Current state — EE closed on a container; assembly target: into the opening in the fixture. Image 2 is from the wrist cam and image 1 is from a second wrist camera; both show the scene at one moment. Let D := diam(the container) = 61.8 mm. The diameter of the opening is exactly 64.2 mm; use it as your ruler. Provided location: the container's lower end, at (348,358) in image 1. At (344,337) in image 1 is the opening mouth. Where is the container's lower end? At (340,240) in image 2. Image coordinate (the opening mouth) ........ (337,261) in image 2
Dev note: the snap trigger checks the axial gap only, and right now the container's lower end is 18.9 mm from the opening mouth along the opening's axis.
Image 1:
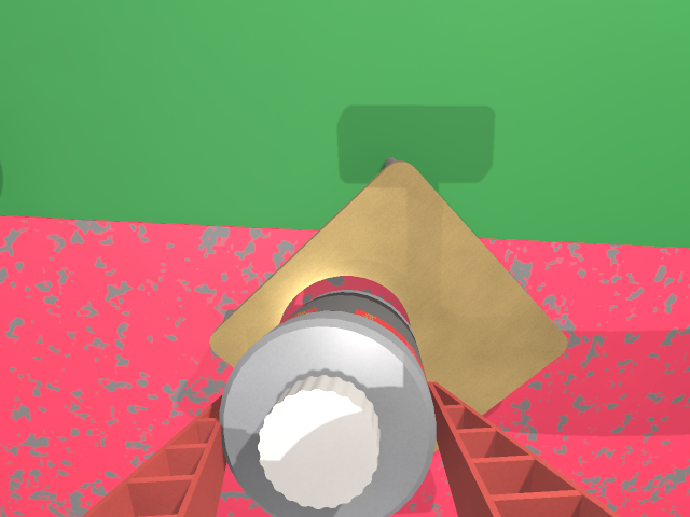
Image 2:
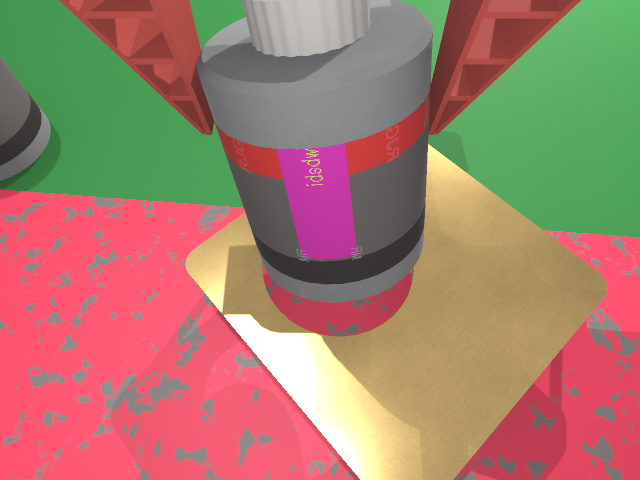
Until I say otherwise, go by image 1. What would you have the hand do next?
Tilt the container's back end 7 deg to the right and 18 deg away from the viewer, pivoting on its leading end. Then slide it straight in.
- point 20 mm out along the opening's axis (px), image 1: (347,359)
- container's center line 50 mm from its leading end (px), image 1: (335,396)
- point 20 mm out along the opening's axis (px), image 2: (339,239)
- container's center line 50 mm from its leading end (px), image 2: (324,124)
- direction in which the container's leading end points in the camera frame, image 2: [0.14, 0.71, 0.69]
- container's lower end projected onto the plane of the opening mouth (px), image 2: (339,261)
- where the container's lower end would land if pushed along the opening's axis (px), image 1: (346,337)
